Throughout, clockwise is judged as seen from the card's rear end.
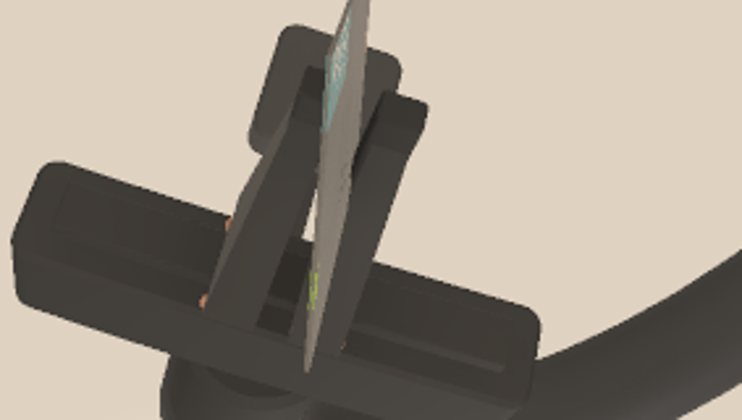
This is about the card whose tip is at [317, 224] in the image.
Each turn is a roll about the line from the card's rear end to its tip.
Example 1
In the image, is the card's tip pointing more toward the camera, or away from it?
Toward
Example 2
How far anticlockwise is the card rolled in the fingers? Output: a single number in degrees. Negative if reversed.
-13
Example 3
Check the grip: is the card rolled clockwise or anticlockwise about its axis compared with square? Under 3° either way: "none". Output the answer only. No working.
Clockwise
